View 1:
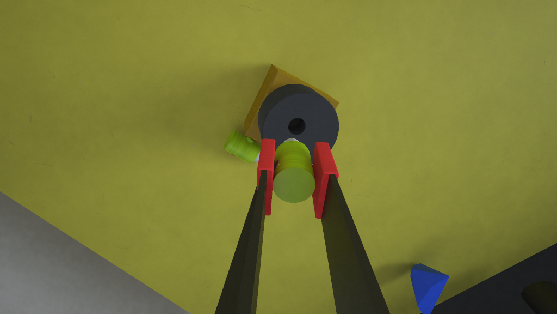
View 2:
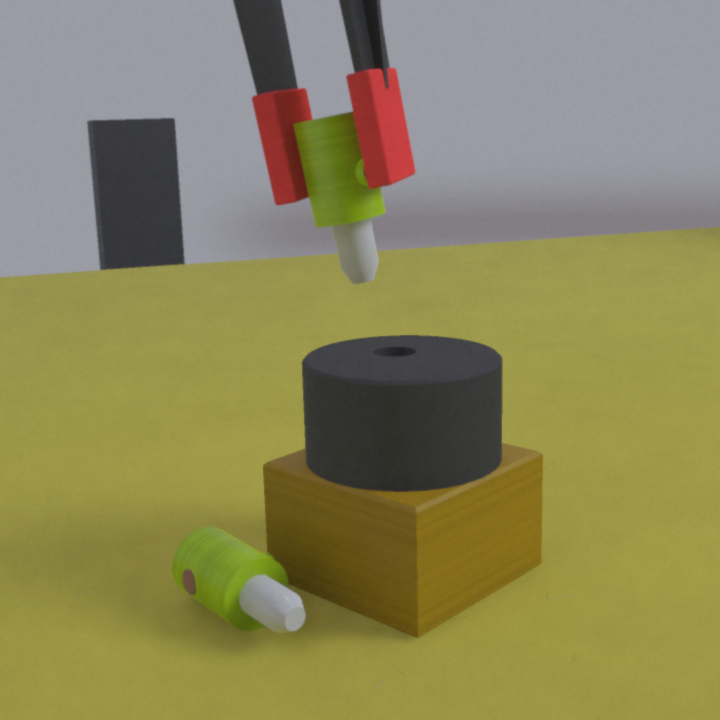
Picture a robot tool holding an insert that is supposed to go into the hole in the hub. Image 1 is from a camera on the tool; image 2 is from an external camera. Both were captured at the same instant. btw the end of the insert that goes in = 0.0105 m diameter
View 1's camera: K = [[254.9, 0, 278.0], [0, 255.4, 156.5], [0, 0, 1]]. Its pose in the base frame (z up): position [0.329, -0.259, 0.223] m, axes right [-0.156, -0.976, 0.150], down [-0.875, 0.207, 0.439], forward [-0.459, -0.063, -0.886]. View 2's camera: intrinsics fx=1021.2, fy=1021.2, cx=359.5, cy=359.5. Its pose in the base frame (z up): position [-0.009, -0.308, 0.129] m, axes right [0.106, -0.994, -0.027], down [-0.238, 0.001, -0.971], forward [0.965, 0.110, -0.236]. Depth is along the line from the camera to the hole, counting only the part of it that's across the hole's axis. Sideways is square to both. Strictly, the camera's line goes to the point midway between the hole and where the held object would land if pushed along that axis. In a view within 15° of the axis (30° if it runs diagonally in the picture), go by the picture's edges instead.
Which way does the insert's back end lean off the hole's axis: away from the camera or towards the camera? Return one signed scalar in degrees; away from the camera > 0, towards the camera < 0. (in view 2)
0
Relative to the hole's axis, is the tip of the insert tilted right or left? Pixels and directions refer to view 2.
right
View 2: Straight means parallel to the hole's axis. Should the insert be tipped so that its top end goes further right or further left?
right
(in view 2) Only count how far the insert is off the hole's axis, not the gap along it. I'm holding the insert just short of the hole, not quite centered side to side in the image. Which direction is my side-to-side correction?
Rightward.
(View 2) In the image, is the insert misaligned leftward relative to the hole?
Yes
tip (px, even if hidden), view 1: (291, 143)
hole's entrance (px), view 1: (297, 126)
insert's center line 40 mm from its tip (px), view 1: (293, 180)
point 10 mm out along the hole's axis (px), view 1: (300, 131)
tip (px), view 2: (363, 281)
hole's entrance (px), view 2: (394, 351)
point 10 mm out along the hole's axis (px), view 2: (394, 316)
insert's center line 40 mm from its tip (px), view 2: (332, 133)
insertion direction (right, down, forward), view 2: [0.03, 0.97, 0.24]
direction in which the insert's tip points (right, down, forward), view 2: [0.20, 0.95, 0.23]
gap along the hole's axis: 20 mm
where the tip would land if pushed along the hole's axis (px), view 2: (365, 353)
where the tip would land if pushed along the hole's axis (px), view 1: (285, 131)
